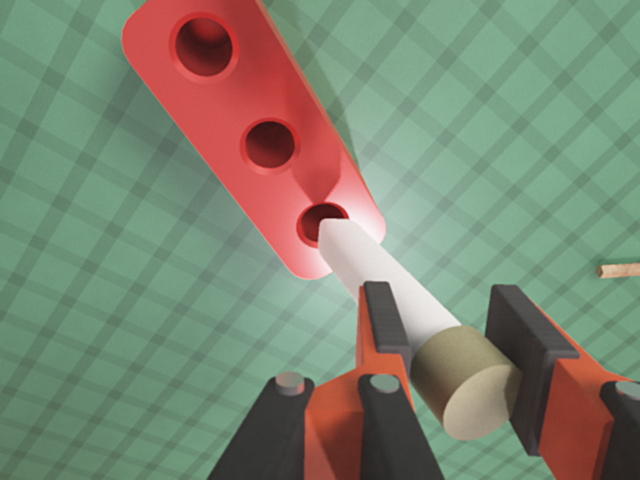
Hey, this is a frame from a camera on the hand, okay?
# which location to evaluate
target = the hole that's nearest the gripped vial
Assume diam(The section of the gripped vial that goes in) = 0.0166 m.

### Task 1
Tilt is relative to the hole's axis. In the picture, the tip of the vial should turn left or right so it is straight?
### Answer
right
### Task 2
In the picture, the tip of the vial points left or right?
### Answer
left
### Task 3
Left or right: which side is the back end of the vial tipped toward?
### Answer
Right
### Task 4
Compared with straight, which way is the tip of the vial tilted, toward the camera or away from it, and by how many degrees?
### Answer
Away from the camera, 1.9°
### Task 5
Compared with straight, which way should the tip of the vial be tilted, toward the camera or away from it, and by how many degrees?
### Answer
Toward the camera, 1.9°
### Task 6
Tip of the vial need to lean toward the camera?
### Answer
Yes
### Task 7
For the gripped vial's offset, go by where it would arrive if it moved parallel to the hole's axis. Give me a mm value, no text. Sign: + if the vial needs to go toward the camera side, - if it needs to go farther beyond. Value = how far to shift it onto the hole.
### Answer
-4.9
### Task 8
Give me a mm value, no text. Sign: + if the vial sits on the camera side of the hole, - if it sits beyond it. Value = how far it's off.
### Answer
4.9
